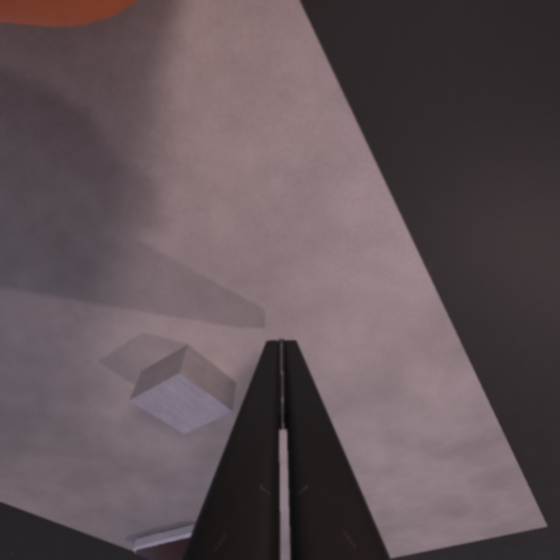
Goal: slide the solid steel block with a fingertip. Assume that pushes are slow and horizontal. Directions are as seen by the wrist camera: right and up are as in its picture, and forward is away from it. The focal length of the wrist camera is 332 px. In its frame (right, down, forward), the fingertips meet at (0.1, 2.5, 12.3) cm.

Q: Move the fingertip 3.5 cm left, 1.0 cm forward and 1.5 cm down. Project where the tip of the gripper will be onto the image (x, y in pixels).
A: (193, 378)

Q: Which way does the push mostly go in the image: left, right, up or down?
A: left

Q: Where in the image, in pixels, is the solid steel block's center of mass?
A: (185, 390)

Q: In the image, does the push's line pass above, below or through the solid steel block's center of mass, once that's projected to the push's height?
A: Above it

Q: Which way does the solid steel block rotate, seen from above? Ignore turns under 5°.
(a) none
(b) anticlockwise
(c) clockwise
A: b
